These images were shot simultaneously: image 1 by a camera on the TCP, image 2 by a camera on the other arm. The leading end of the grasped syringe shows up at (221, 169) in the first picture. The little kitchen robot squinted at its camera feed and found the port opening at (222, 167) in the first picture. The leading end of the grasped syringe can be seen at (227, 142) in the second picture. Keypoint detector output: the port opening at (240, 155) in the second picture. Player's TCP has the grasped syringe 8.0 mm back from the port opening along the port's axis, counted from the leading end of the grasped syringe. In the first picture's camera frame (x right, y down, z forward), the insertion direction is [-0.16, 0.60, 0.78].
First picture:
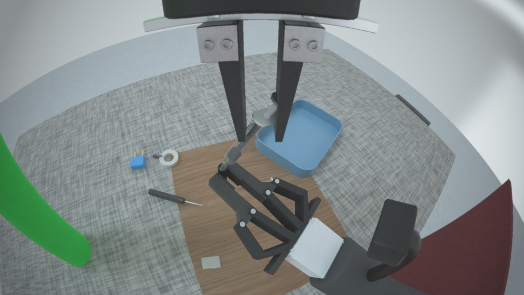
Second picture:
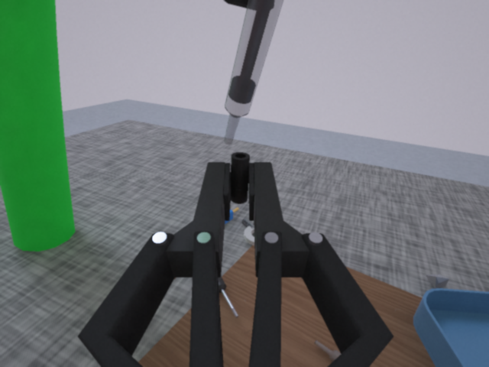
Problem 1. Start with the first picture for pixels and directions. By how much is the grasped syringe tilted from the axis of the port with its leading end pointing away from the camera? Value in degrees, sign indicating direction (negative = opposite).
3
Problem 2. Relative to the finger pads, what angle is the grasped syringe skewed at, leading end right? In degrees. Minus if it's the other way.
-31
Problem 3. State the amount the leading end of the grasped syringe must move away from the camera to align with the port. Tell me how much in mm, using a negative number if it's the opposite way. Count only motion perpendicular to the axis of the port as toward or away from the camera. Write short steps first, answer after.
The first picture: leading end at (221, 169), port at (222, 167)
The second picture: leading end at (227, 142), port at (240, 155)
Let g be the gap along the axis, d the offset away from the first picture's camera, and s the offset to the right in the first picture
s ≈ -0.9 mm
In the first picture it looks -1.6 mm out along the axis: 0.52 g + 0.85 d = -1.6
In the second picture it looks 5.8 mm out along the axis: 0.91 g + 0.27 d - 0.3 s = 5.8
Solving: g = 8.1 mm, d = -6.8 mm
So: 6.8
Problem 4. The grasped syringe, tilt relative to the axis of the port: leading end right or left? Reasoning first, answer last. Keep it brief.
Leading end at (221, 169)
50 mm back along its center line: (249, 135)
If it were straight, that would be at (221, 128)
The difference has a component of 28.3 px right
At about 1.52 px/mm, that's 28.3 / 1.52 = 18.6 mm
Its back end leans asin(18.6 / 50) = 22° that way, so its leading end points left
So: left
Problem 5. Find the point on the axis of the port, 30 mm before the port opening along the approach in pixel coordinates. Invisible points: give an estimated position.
(222, 146)
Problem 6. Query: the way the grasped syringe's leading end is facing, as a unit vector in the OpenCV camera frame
[-0.52, 0.52, 0.68]
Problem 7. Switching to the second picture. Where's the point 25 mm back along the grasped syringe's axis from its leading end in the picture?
(241, 91)
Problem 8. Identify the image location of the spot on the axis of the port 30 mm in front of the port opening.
(242, 88)
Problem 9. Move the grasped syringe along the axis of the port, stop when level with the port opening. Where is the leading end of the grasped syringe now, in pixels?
(227, 158)
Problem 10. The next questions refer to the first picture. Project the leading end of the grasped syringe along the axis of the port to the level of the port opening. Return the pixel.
(221, 173)
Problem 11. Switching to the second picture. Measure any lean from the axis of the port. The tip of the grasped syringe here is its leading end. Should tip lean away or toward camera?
toward
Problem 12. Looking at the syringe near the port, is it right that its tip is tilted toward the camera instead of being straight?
No
